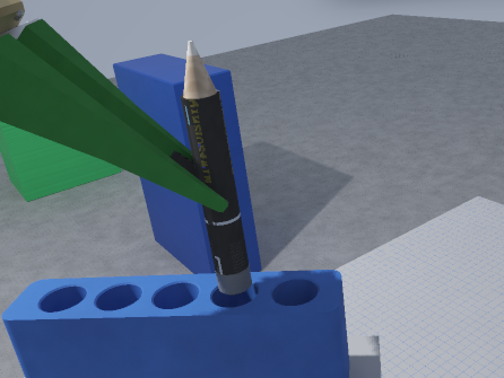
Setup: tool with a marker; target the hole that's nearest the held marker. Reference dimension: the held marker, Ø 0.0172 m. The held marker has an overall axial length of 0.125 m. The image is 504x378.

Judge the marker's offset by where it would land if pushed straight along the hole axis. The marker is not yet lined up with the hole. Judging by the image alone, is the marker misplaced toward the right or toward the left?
Toward the right
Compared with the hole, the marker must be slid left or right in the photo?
Left
